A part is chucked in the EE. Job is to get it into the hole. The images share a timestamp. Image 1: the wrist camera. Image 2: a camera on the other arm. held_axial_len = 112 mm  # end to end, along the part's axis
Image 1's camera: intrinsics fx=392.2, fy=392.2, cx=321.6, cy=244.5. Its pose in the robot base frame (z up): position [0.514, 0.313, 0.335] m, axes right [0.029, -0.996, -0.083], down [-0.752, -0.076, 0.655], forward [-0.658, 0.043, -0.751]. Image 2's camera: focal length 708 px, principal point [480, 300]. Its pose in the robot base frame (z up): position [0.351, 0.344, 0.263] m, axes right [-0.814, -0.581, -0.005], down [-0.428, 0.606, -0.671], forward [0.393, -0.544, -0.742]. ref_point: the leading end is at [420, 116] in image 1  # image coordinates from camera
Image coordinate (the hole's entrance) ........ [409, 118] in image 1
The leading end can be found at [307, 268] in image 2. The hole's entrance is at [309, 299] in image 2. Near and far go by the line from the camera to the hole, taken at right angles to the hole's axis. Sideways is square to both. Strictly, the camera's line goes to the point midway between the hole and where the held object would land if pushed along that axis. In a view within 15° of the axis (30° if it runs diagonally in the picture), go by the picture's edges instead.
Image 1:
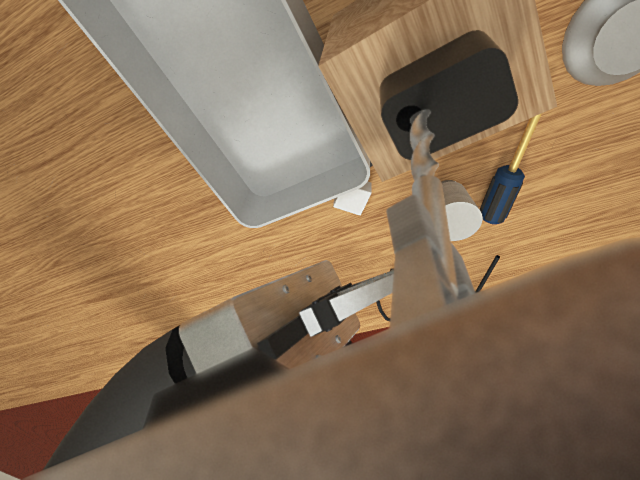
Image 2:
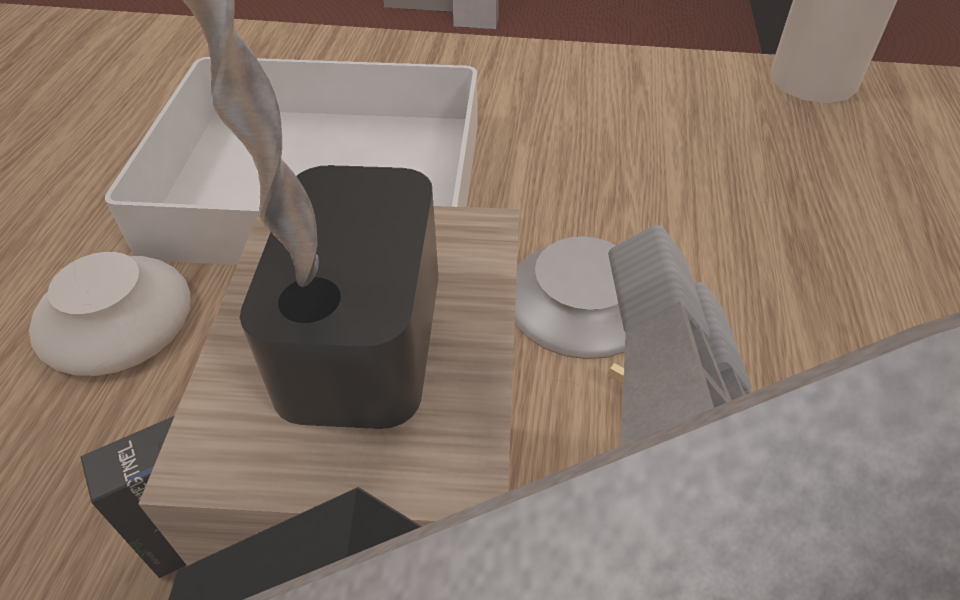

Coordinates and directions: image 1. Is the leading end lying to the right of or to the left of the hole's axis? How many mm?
5 mm right

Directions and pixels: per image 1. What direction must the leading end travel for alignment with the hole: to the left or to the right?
left

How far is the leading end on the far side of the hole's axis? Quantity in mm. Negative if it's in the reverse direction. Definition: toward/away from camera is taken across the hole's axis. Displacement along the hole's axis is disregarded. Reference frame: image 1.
-2

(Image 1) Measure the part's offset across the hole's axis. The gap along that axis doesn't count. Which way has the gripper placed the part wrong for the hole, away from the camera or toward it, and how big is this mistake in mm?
Toward the camera, 2 mm.

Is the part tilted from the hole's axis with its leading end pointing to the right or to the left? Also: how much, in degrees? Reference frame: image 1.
3° right

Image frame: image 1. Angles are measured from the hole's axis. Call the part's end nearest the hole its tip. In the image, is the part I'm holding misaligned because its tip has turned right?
Yes

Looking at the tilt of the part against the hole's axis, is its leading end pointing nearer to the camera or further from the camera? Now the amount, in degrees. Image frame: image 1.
2° further
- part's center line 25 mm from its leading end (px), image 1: [422, 139]
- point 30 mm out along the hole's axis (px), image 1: [416, 148]
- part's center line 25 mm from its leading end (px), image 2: [273, 177]
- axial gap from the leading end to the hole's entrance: 4 mm
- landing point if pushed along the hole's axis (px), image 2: [310, 282]
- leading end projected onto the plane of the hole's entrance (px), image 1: [419, 112]

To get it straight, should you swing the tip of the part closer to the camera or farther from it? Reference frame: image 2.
closer

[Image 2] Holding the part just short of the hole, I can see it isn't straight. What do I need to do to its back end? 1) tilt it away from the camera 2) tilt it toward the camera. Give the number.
1
